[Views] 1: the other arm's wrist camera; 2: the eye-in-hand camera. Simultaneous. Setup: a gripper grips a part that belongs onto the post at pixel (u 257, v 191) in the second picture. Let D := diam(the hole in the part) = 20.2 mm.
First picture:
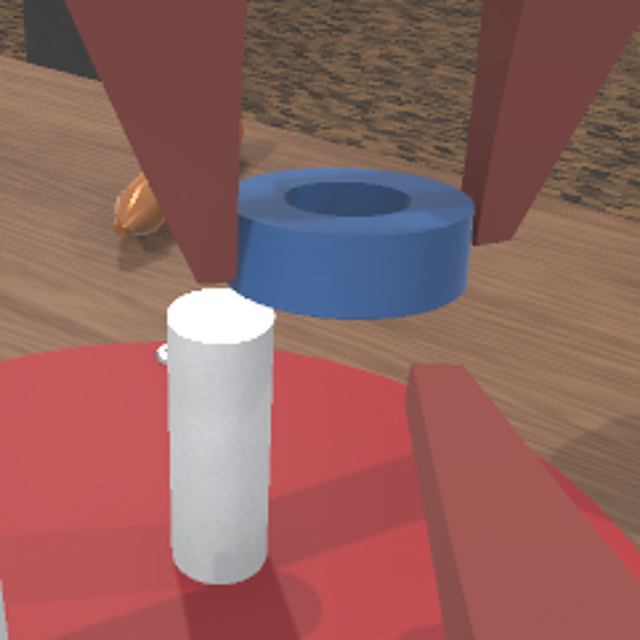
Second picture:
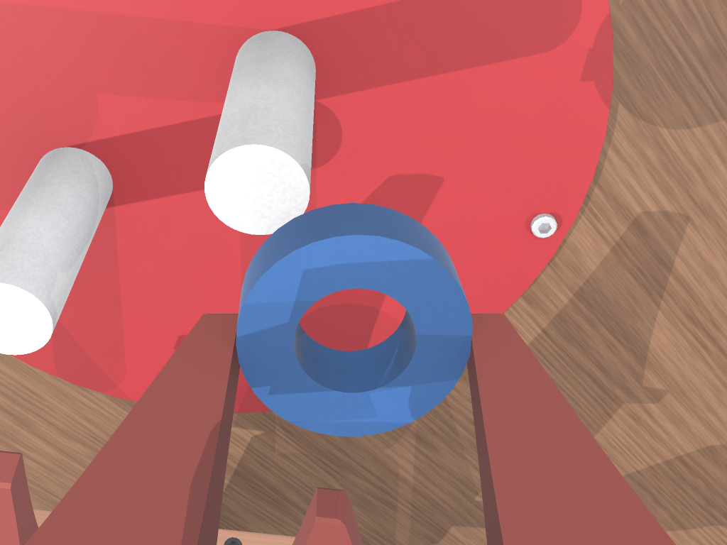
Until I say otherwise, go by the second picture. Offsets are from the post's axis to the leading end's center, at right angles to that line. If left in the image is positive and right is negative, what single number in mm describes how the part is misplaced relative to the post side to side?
-17.8 mm
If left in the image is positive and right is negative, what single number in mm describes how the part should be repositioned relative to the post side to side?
+17.8 mm
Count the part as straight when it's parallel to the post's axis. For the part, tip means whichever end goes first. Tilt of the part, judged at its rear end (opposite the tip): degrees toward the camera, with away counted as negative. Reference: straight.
9°
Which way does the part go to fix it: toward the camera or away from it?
Toward the camera, 13.7 mm.
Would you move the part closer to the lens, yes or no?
Yes
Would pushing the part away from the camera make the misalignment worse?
Yes
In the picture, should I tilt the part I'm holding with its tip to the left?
No
